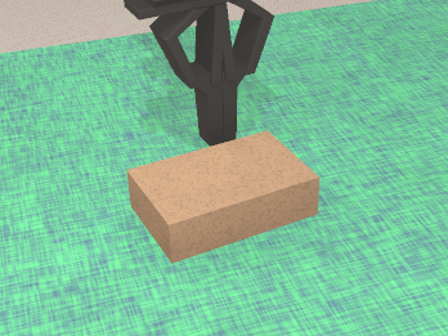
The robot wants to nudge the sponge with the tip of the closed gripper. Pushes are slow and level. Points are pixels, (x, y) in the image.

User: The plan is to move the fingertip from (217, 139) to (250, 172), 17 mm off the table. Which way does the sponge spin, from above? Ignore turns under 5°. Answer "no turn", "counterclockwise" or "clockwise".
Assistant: clockwise
